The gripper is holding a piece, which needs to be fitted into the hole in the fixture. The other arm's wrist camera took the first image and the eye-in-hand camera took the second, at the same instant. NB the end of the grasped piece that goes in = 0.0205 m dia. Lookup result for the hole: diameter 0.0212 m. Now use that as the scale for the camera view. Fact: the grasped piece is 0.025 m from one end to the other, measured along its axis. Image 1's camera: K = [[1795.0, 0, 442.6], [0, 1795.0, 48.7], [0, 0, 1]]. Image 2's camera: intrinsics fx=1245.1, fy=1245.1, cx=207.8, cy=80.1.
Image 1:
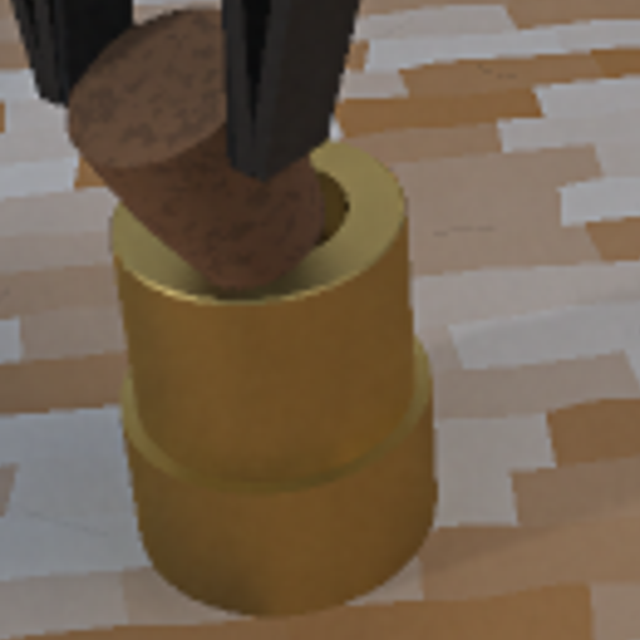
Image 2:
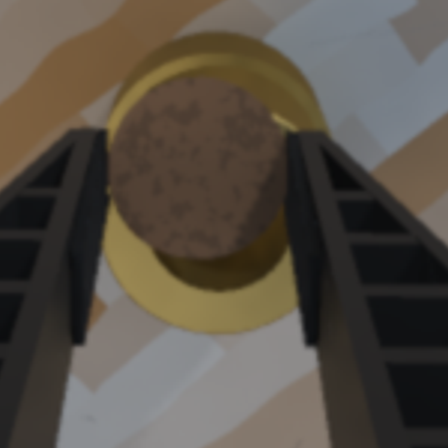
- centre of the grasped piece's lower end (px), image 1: (259, 229)
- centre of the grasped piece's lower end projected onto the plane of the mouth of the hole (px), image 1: (261, 253)
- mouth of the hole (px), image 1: (258, 210)
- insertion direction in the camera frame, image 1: [0.03, 0.87, 0.50]

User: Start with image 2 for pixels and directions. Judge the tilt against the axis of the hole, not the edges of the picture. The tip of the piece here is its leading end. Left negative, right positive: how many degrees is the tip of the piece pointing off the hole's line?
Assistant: -6.4°
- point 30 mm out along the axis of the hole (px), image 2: (223, 304)
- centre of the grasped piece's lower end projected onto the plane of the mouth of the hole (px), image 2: (180, 178)

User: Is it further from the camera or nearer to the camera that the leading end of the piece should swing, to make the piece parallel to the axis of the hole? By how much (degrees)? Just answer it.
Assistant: 22.3° nearer

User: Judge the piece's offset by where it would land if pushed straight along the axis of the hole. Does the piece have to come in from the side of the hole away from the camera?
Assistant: No
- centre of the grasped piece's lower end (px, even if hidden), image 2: (179, 185)
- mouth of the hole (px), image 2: (219, 222)
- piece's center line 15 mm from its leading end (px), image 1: (203, 146)
